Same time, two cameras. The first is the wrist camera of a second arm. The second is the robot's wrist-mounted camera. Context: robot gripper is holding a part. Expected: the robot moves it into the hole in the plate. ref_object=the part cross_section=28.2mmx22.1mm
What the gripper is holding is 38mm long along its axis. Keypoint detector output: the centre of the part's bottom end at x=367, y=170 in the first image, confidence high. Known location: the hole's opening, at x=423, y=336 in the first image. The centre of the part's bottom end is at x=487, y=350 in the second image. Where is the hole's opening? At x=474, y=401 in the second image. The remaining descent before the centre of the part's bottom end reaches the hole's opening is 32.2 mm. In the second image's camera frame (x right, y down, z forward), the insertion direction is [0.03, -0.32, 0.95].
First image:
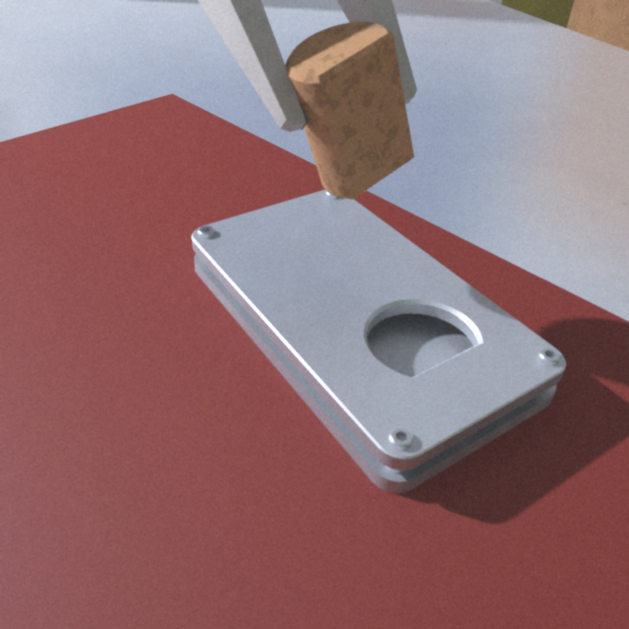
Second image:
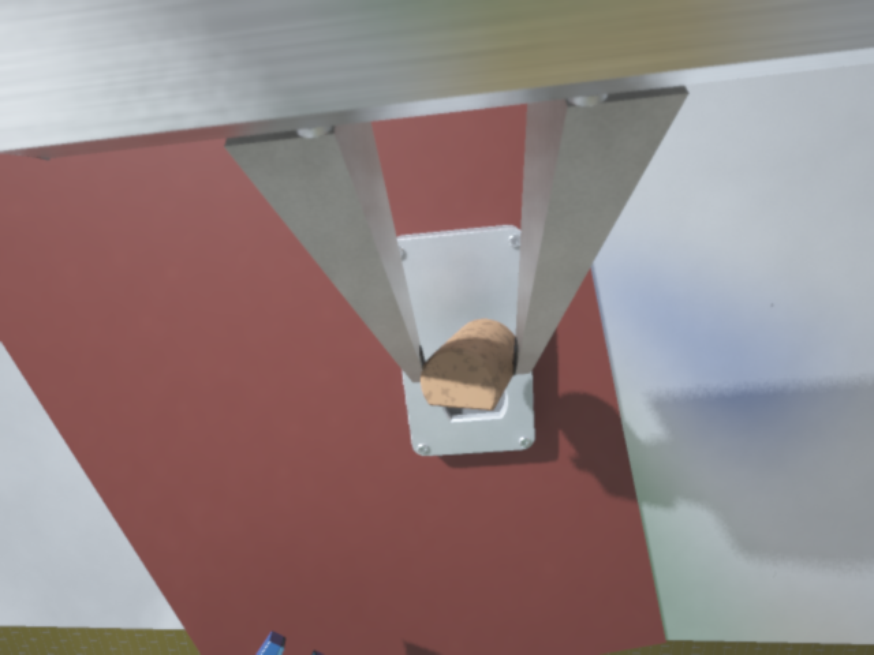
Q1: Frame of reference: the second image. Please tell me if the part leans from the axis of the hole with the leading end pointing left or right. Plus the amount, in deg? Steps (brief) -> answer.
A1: Leading end at x=487, y=350
30 mm back along its center line: x=464, y=378
If it were straight, that would be at x=493, y=382
The difference has a component of 27.7 px left
At about 2.86 px/mm, that's 27.7 / 2.86 = 9.7 mm
Its rear end leans asin(9.7 / 30) = 19° that way, so its leading end points right
Final answer: Right, 19 degrees
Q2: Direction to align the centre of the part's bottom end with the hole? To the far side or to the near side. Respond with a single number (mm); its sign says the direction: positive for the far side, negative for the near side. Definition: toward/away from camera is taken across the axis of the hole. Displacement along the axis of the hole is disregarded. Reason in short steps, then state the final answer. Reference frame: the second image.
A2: The second image: leading end at x=487, y=350, hole at x=474, y=401
The first image: leading end at x=367, y=170, hole at x=423, y=336
Let g be the gap along the axis, d the offset away from the second image's camera, and s the offset to the right in the second image
s ≈ 8.7 mm
In the second image it looks -20.0 mm out along the axis: 0.47 g + 0.88 d - 0.03 s = -20.0
In the first image it looks 44.7 mm out along the axis: 0.75 g - 0.41 d + 0.52 s = 44.7
Solving: g = 32.0 mm, d = -39.5 mm
Final answer: 39.5
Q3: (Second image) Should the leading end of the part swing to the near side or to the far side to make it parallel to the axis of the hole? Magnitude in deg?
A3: Near side, 4 degrees
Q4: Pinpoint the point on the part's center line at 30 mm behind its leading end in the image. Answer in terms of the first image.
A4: x=344, y=77
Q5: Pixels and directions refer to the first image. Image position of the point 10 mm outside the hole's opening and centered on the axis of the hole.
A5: x=428, y=309
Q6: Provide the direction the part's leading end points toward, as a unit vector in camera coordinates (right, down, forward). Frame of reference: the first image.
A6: [0.26, 0.64, 0.72]
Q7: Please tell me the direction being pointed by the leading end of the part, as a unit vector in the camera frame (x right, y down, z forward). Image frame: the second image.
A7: [0.36, -0.28, 0.89]
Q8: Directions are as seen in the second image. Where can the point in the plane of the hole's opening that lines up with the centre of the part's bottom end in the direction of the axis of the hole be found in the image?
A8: x=482, y=326
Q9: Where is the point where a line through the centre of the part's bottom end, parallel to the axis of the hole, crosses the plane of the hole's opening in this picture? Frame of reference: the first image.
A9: x=358, y=259
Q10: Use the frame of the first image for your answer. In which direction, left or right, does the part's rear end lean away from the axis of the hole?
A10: Left
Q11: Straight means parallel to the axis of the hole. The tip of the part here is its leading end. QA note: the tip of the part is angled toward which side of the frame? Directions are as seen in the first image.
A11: Right
